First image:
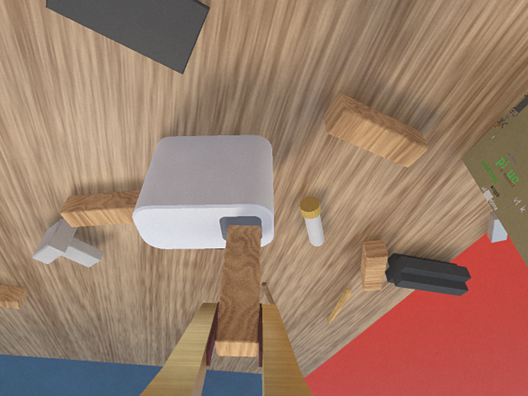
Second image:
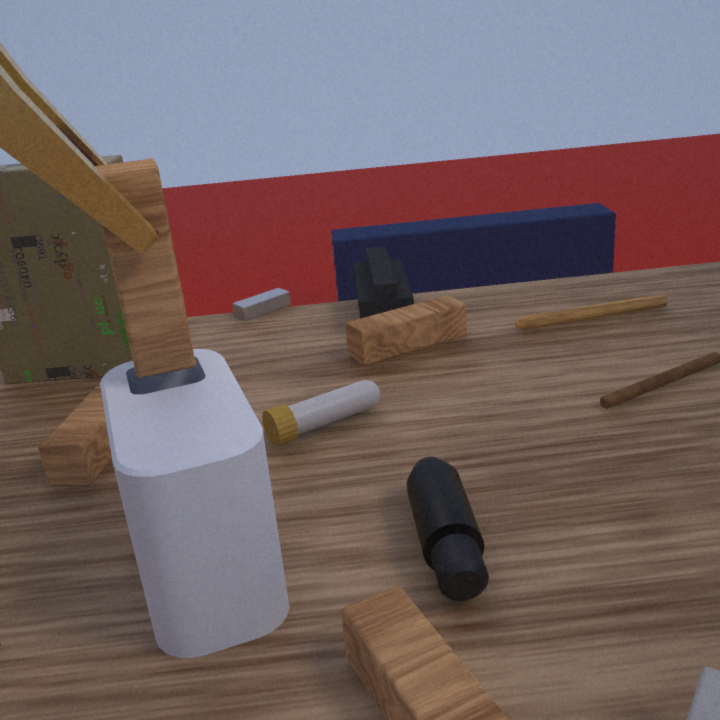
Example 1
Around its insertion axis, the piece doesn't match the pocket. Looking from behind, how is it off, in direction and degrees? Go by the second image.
Clockwise by 4°
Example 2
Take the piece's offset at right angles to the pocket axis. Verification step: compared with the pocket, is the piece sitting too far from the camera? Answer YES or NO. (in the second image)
YES
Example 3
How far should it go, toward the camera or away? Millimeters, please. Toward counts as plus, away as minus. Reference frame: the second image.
+1.7 mm
